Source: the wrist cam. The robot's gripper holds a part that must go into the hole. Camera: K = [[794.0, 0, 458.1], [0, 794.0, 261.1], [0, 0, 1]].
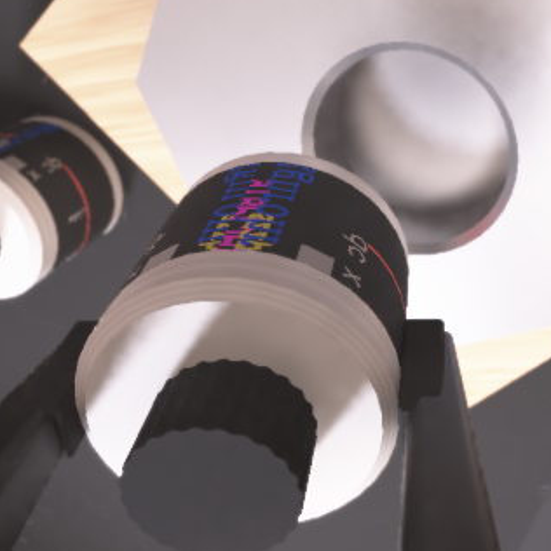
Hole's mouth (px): (407, 155)
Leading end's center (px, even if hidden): (291, 258)
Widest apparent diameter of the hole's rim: 206 px
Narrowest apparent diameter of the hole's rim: 186 px
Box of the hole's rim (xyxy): [310, 52, 508, 247]
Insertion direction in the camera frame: [0.18, -0.44, 0.88]
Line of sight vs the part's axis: 31°
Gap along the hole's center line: 38.4 mm
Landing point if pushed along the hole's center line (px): (358, 178)

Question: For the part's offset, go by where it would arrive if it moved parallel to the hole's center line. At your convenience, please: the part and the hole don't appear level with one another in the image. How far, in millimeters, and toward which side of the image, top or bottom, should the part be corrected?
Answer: Toward the top, 5.9 mm

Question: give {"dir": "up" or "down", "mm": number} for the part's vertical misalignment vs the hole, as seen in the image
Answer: {"dir": "down", "mm": 5.9}

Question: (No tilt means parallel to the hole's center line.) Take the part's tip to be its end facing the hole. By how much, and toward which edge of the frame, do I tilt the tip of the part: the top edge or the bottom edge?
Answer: 3° toward the bottom edge

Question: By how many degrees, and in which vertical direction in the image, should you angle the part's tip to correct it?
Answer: 3° down

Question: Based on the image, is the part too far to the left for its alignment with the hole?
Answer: Yes

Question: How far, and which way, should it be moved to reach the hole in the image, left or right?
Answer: 10.8 mm right
